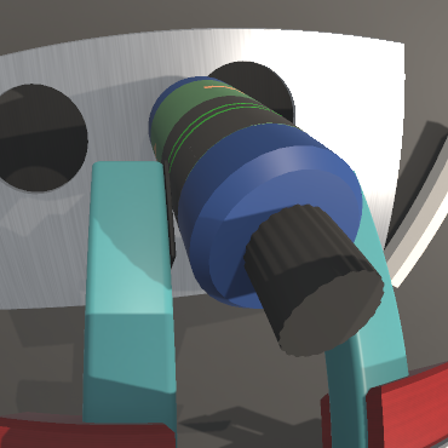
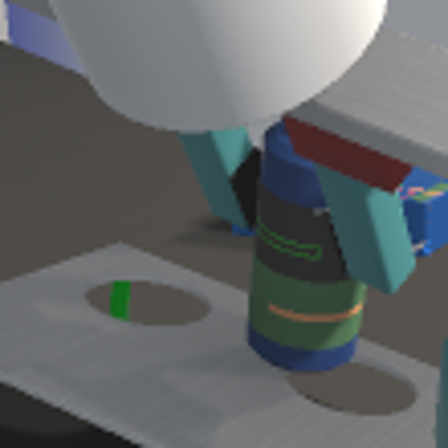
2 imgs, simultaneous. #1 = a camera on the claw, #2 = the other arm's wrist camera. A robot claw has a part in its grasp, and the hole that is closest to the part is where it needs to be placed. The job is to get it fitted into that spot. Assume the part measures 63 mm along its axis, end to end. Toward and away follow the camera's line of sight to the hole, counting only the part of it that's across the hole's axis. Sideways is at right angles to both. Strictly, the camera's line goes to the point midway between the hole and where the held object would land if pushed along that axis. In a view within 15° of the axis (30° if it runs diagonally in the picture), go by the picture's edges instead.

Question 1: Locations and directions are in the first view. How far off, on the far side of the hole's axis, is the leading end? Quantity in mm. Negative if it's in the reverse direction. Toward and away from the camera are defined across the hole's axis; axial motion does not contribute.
-12.3
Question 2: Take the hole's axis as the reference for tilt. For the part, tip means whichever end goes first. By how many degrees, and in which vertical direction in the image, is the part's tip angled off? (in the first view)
6° up
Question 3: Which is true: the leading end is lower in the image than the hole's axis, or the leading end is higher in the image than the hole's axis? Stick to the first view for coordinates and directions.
lower
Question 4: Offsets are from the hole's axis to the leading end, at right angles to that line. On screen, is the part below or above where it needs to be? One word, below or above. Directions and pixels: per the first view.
below
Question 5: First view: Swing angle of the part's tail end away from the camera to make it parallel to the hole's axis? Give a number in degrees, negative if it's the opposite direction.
-6
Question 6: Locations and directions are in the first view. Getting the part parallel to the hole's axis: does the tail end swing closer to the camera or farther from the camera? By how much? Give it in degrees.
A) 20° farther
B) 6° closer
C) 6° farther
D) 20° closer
B
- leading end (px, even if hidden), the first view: [197, 124]
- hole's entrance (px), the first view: [246, 117]
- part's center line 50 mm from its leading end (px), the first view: [285, 241]
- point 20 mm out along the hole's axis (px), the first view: [276, 130]
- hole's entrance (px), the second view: [352, 383]
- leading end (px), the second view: [300, 346]
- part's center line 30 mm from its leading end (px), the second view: [315, 229]
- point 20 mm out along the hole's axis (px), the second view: [367, 302]
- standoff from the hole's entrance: 3.8 mm
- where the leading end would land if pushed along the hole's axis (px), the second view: [298, 361]
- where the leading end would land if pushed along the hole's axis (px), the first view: [194, 122]
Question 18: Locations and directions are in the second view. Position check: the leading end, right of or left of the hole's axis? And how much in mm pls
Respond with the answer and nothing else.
left, 13.2 mm
